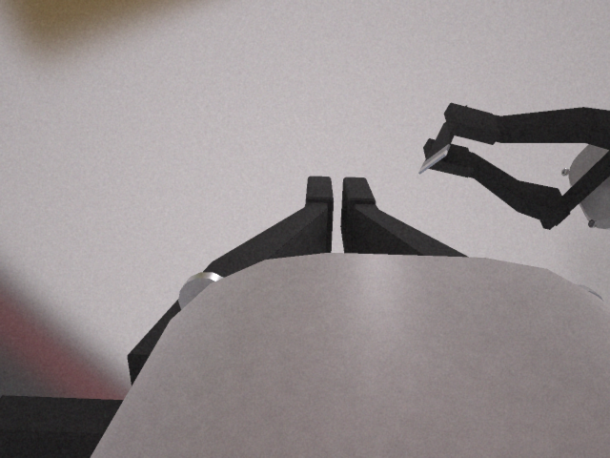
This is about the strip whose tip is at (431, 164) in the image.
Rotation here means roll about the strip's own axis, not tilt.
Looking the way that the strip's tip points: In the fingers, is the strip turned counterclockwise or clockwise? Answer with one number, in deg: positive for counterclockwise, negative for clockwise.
19
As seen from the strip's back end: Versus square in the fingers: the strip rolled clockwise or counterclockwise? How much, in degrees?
19° counterclockwise
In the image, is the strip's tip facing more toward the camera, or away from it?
Toward
